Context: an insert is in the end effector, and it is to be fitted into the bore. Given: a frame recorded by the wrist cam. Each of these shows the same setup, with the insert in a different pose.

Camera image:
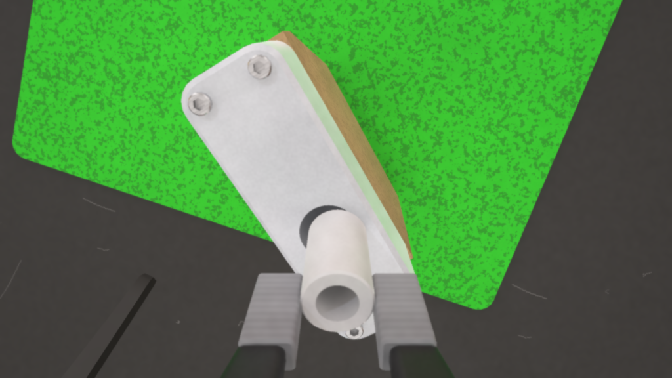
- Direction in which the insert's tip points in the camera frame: [0.00, -0.39, 0.92]

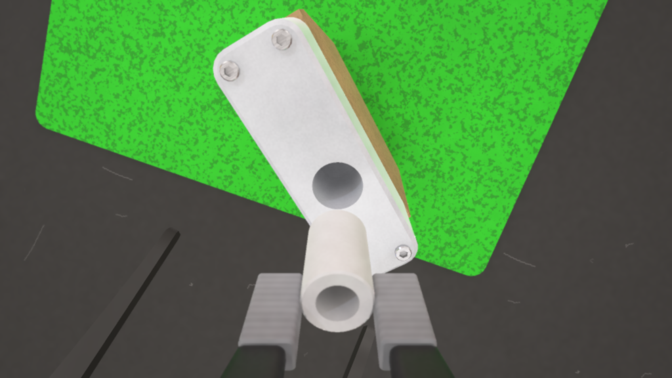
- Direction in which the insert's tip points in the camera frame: [0.00, -0.39, 0.92]

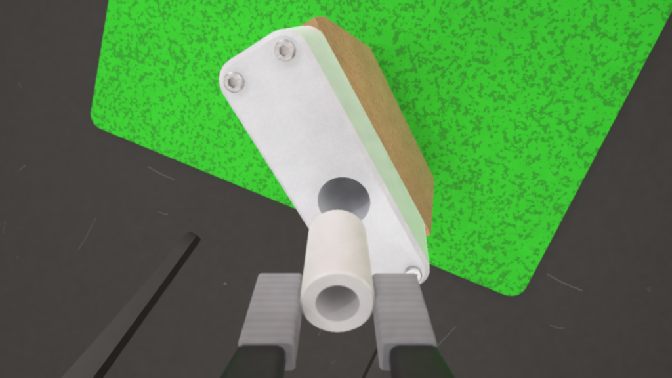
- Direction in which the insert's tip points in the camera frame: [0.00, -0.39, 0.92]

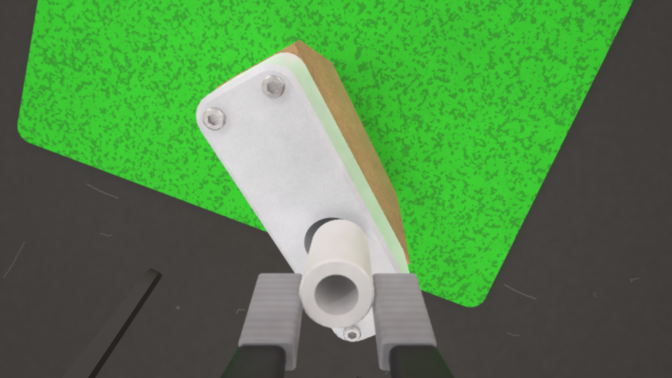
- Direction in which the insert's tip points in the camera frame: [0.03, -0.22, 0.98]

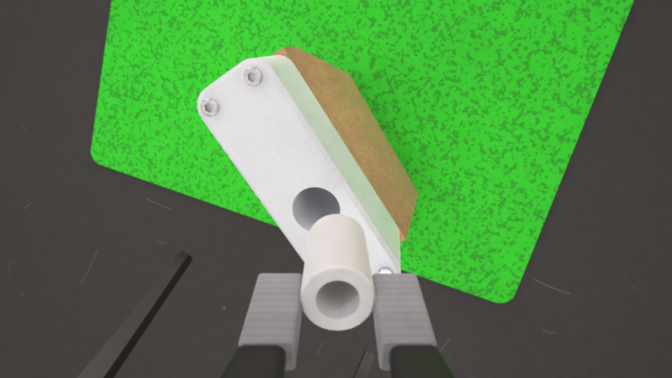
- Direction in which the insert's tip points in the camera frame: [-0.01, -0.32, 0.95]

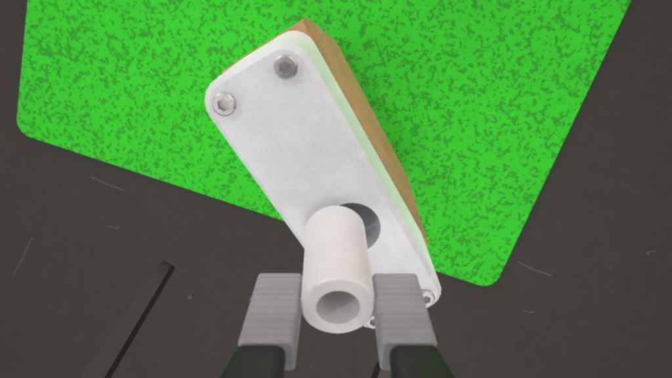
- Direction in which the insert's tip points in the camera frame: [-0.02, -0.47, 0.88]
